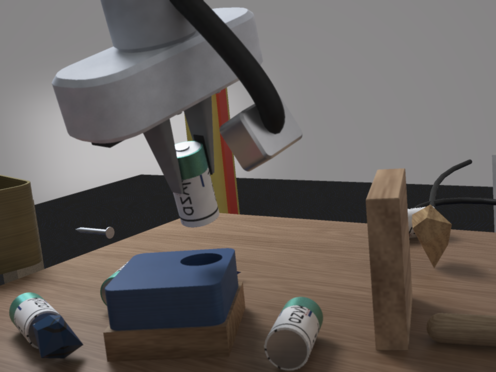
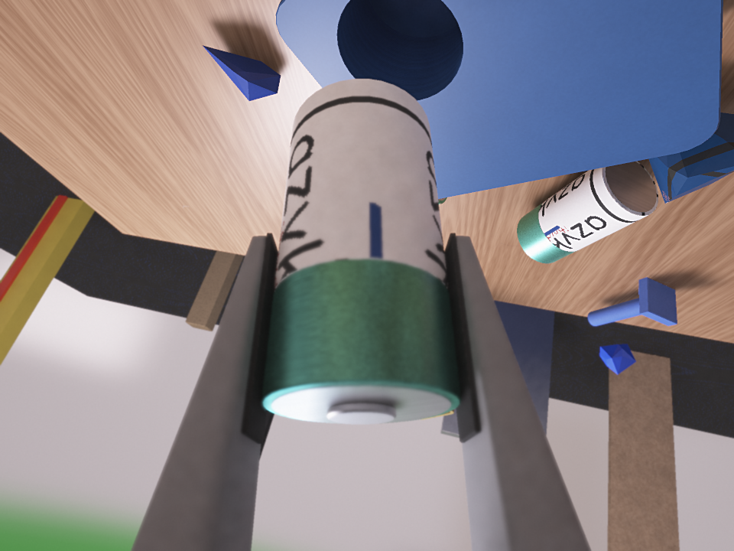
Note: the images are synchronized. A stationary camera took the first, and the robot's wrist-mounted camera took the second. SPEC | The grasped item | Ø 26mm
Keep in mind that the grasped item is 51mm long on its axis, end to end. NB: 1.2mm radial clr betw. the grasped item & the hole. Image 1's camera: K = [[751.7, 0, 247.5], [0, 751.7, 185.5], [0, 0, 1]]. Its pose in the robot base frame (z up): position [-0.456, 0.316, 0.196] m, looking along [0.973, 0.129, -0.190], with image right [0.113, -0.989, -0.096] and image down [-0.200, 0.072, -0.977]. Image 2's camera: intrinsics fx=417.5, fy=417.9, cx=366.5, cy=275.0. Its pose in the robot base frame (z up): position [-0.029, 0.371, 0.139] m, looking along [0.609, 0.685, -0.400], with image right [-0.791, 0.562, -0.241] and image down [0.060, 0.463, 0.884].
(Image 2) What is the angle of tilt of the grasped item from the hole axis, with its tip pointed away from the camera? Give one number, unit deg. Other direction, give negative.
+8

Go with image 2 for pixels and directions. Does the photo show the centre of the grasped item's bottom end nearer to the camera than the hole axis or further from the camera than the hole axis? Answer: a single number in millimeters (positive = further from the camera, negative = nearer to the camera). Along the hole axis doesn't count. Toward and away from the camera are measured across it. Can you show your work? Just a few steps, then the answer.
Image 2: tip at x=361, y=138, hole at x=398, y=49
Image 1: tip at x=200, y=217, hole at x=201, y=259
Let g be the gap along the axis, d the offset away from image 2's camera, and s the offset to the right in image 2
s ≈ -1.7 mm
In image 2 it looks 16.2 mm out along the axis: 0.62 g + 0.79 d + 0.01 s = 16.2
In image 1 it looks 27.1 mm out along the axis: 0.96 g + 0.24 d - 0.14 s = 27.1
Solving: g = 28.4 mm, d = -1.8 mm
Answer: -1.8

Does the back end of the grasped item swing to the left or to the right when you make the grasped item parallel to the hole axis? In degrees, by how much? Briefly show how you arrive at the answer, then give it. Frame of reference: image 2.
Tip at x=361, y=138
50 mm back along its center line: x=361, y=408
If it were straight, that would be at x=275, y=402
The difference has a component of 80.9 px to the right
At about 7.25 px/mm, that's 80.9 / 7.25 = 11.2 mm
Its back end leans asin(11.2 / 50) = 13° that way, so its tip points to the left
Answer: 13° left

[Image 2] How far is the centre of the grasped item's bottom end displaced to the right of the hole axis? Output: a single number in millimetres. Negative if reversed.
-1.7

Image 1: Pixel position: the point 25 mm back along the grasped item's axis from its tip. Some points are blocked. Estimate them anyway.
x=191, y=184

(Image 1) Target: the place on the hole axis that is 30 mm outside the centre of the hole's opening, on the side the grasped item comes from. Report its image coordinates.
x=196, y=215

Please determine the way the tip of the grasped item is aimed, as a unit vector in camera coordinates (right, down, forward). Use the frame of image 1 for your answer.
[0.20, 0.89, 0.42]

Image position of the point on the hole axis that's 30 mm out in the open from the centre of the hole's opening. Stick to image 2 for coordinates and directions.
x=365, y=153

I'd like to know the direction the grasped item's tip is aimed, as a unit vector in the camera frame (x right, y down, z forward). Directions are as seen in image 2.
[-0.01, -0.87, 0.49]

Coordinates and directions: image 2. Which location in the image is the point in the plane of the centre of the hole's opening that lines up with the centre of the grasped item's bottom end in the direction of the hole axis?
x=393, y=40

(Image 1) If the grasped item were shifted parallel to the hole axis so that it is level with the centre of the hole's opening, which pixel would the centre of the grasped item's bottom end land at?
x=204, y=259

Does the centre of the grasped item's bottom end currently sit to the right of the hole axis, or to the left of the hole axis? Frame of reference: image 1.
right
